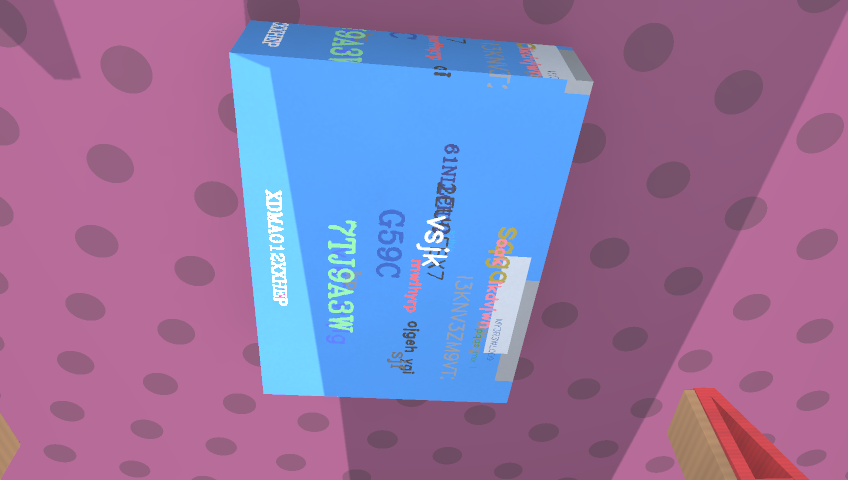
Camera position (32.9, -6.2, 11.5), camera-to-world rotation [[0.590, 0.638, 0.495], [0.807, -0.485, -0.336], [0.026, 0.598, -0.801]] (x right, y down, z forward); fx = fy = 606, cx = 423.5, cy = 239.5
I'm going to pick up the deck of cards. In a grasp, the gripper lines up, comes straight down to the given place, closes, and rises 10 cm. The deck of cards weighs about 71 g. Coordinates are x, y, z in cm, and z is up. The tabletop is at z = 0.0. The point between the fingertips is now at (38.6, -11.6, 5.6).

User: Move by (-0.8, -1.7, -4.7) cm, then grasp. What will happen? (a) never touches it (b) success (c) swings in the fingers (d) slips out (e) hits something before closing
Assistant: e

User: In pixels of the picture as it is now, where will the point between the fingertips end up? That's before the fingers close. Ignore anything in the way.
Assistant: (281, 251)

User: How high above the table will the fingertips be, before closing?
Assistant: 0.9 cm

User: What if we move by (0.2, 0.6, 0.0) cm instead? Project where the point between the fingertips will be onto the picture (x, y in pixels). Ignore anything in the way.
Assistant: (386, 407)

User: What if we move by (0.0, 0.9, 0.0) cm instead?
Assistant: (389, 393)

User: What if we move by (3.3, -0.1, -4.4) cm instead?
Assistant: (444, 334)

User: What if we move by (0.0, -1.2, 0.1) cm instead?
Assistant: (288, 450)

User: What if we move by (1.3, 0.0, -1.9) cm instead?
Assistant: (397, 366)

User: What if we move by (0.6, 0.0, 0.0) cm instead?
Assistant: (371, 435)
